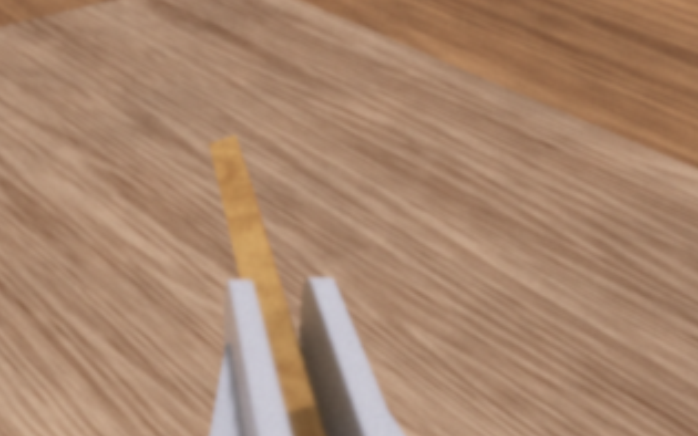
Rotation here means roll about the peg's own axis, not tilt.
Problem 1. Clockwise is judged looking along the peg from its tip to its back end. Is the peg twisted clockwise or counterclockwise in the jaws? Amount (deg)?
Clockwise, 17°
